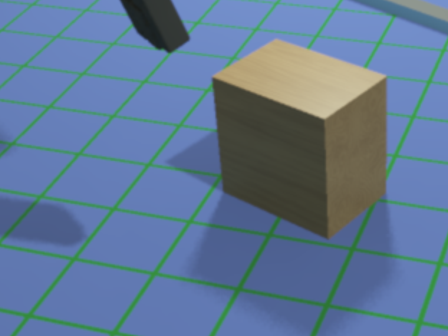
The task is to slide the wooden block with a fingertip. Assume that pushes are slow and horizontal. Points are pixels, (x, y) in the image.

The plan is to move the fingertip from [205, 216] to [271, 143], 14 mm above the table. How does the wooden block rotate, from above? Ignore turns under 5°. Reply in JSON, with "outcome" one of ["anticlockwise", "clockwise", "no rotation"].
{"outcome": "clockwise"}
